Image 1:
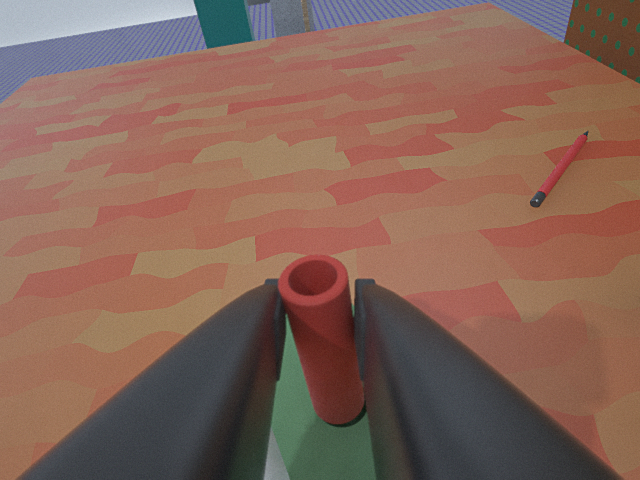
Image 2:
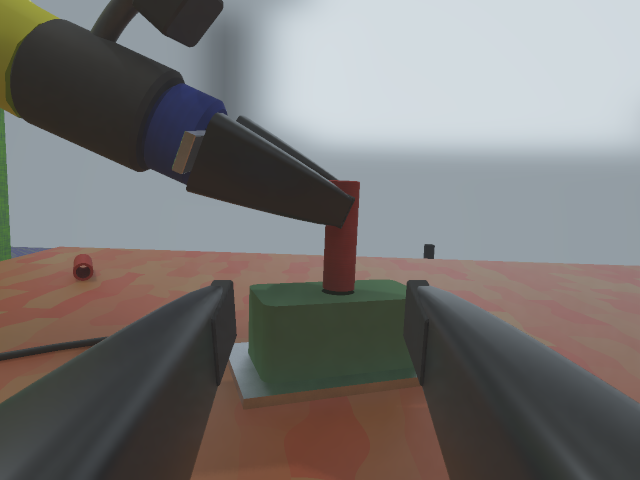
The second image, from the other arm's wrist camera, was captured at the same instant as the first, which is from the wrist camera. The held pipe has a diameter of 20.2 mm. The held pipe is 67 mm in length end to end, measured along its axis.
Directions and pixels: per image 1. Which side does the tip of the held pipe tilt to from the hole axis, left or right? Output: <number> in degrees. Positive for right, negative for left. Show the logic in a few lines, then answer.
Tip at (338, 398)
50 mm back along its center line: (320, 315)
If it were straight, that would be at (322, 316)
The difference has a component of 1.3 px left
At about 3.21 px/mm, that's 1.3 / 3.21 = 0.4 mm
Its tail end leans asin(0.4 / 50) = 0° that way
Answer: 0
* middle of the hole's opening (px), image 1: (342, 401)
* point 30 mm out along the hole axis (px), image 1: (333, 357)
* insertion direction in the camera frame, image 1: [0.13, 0.75, 0.65]
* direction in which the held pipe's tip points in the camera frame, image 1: [0.14, 0.75, 0.64]
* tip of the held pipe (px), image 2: (338, 287)
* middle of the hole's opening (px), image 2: (338, 291)
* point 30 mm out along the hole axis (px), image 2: (340, 244)
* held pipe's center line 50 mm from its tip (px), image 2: (342, 208)
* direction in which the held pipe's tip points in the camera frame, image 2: [-0.04, 0.99, 0.11]
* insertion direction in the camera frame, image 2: [-0.04, 0.99, 0.12]
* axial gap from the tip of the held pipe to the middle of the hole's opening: 2.0 mm
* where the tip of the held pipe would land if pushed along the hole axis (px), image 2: (338, 290)
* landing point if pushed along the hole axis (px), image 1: (338, 401)
